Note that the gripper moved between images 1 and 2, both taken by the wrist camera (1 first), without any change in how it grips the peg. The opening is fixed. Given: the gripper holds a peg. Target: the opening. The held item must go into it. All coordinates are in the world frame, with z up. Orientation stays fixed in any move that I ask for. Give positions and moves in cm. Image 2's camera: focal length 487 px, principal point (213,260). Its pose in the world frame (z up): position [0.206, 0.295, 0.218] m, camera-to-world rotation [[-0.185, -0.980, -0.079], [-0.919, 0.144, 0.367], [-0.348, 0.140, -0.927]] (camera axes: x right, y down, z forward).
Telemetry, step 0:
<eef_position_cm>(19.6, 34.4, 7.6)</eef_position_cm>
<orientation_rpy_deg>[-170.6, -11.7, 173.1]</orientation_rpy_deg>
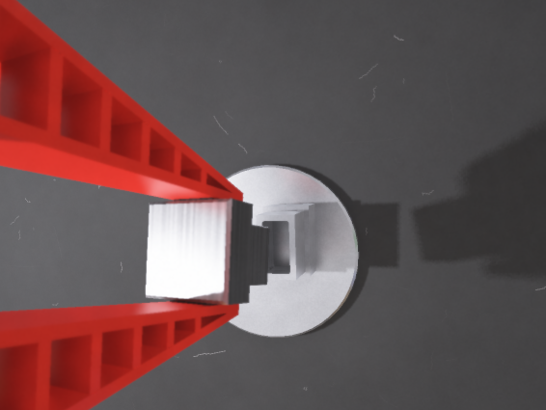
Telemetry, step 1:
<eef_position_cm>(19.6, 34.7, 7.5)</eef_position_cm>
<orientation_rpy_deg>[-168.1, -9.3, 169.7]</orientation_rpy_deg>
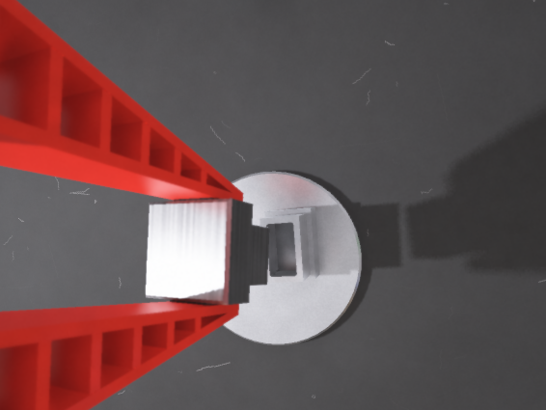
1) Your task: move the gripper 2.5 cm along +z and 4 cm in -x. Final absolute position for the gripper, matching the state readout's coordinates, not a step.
(15.6, 34.7, 10.0)

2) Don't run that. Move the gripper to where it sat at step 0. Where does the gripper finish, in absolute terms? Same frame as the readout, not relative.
(19.6, 34.4, 7.6)
